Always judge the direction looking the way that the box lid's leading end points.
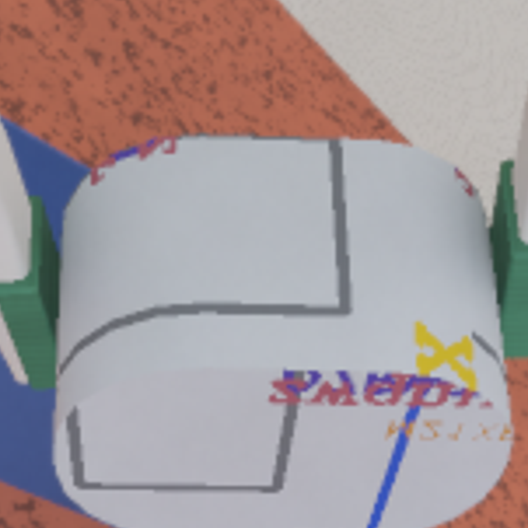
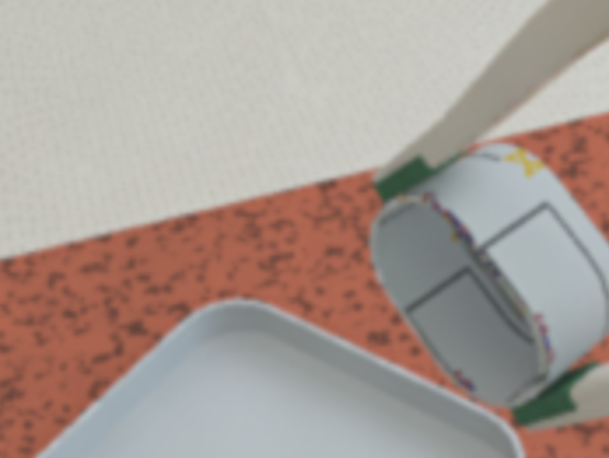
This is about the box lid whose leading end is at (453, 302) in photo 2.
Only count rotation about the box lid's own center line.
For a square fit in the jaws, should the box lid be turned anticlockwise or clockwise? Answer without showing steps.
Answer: anticlockwise

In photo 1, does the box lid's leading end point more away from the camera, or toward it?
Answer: away

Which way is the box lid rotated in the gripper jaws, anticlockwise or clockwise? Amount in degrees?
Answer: clockwise, 8 degrees

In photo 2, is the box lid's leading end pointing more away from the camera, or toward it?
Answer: toward
